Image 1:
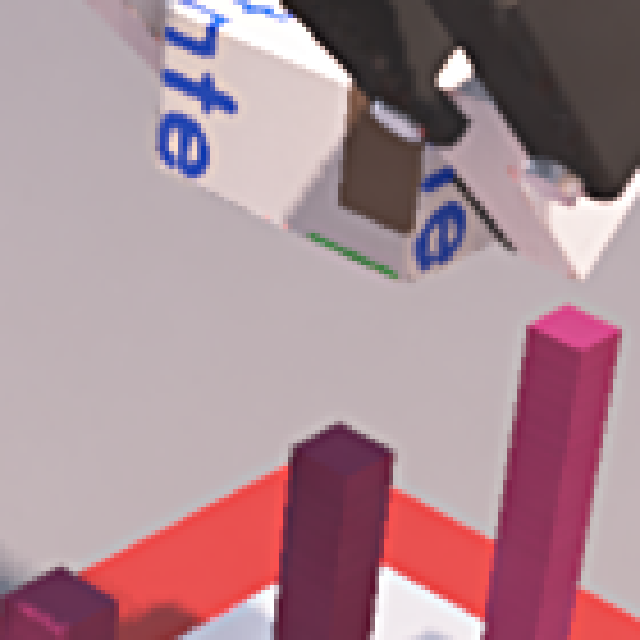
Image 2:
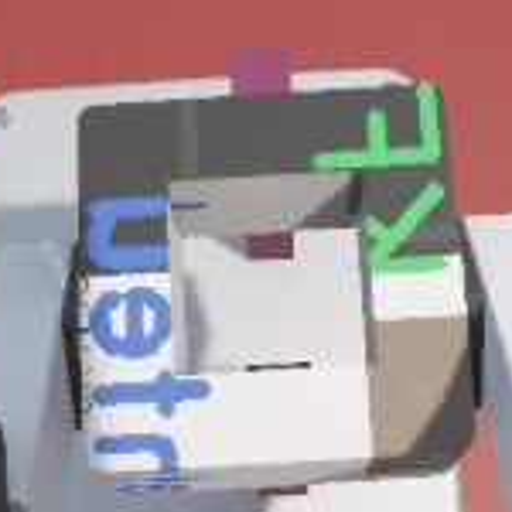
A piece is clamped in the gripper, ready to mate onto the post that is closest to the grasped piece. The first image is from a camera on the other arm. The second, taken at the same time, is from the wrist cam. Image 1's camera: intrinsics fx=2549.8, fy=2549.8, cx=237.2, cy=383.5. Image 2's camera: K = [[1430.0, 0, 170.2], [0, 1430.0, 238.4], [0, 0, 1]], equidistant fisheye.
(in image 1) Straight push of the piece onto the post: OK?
Yes. It's lined up and straight, so push it straight on.
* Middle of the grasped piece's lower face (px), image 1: (384, 175)
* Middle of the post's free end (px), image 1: (343, 449)
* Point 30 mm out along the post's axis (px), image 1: (372, 179)
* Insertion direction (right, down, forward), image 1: [-0.07, 0.86, 0.50]
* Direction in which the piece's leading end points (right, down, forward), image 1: [-0.07, 0.86, 0.50]
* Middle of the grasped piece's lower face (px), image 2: (273, 317)
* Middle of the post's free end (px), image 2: (279, 396)
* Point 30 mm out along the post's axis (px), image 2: (277, 337)
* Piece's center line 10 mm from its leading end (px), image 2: (271, 290)
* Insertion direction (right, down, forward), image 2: [0.08, 0.29, 0.95]
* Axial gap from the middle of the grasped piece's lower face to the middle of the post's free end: 30 mm
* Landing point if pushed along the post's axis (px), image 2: (277, 379)
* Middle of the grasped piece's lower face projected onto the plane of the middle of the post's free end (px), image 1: (354, 441)
